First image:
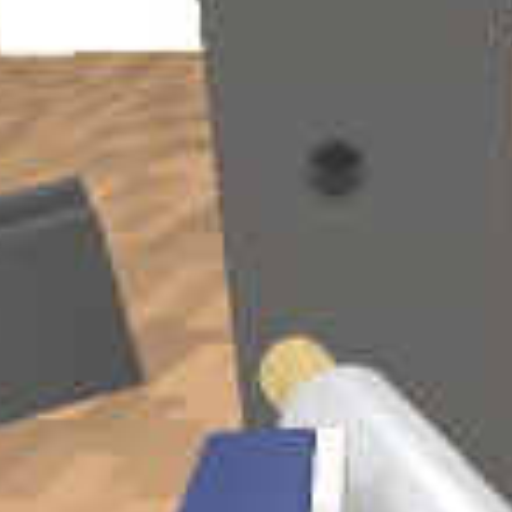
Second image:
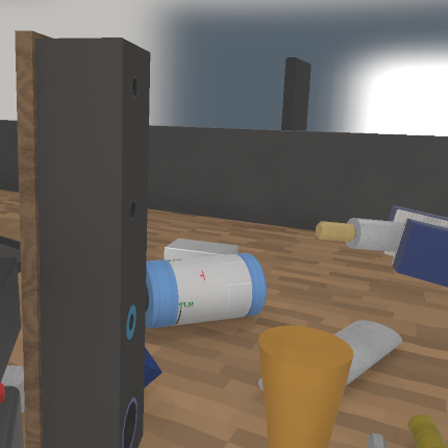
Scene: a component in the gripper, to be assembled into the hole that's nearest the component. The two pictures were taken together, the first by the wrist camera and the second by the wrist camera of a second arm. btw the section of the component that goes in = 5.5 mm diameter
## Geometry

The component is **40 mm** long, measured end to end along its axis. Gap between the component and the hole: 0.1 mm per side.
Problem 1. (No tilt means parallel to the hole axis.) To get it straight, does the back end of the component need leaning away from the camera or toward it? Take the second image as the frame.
Toward the camera
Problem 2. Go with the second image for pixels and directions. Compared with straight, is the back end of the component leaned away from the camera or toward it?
Away from the camera
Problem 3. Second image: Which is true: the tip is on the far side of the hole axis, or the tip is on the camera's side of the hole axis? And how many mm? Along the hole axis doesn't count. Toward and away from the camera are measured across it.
camera's side, 2.8 mm
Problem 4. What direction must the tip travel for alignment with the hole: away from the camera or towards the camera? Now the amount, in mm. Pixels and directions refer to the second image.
away, 2.8 mm
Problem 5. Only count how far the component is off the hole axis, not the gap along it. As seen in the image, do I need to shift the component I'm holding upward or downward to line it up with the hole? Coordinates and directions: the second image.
upward
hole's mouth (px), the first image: (336, 170)
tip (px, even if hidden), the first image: (289, 367)
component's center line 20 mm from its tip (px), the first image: (388, 481)
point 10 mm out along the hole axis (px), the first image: (335, 191)
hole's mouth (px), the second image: (133, 209)
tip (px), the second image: (318, 230)
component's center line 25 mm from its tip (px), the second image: (394, 236)
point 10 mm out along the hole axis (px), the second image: (162, 211)
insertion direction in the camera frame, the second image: [-0.97, -0.06, 0.22]
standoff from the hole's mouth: 58.5 mm
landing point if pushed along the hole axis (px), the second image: (130, 216)
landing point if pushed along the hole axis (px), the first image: (308, 188)
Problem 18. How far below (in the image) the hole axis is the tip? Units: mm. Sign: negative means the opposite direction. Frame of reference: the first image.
+2.0
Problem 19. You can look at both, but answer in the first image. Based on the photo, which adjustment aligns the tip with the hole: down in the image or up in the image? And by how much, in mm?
up, 2.0 mm
